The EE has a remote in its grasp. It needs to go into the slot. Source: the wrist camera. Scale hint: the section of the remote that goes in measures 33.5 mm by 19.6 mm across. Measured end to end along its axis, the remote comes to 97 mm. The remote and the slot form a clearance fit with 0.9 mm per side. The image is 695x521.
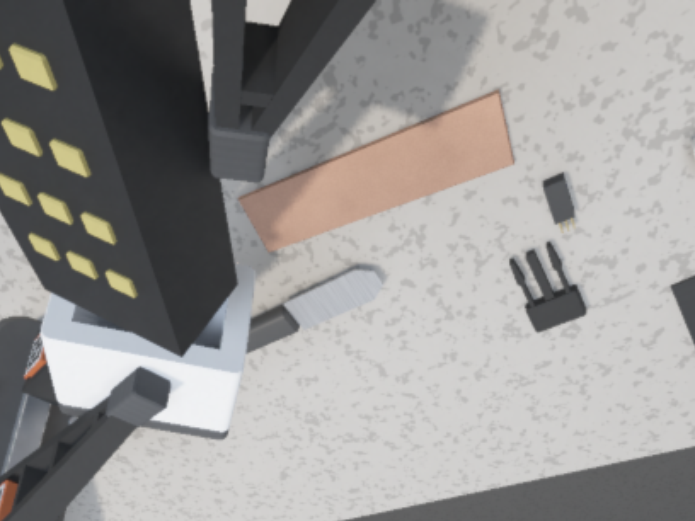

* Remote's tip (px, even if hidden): (142, 291)
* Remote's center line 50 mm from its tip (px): (42, 24)
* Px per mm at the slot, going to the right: 4.2
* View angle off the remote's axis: 43 degrees
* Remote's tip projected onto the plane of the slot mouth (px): (143, 360)
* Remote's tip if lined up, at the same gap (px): (155, 224)
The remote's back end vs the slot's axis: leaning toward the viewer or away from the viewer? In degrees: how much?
Away, 2 degrees
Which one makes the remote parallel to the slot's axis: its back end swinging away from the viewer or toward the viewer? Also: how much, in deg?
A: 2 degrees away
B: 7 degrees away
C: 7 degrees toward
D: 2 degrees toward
D
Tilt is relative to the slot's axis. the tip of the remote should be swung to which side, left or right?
left
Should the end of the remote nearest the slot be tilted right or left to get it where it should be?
left
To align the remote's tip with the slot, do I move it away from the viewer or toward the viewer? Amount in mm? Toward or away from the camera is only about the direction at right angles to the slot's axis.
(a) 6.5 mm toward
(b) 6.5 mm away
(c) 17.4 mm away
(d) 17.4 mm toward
c
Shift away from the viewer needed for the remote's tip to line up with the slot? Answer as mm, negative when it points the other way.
17.4
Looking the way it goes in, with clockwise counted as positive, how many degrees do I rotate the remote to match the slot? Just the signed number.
-26
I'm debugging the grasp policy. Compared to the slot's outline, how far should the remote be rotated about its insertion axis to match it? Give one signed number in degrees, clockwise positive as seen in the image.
-26°
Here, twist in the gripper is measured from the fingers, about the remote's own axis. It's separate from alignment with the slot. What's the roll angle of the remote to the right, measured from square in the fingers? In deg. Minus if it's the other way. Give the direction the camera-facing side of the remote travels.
-29
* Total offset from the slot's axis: 17.6 mm
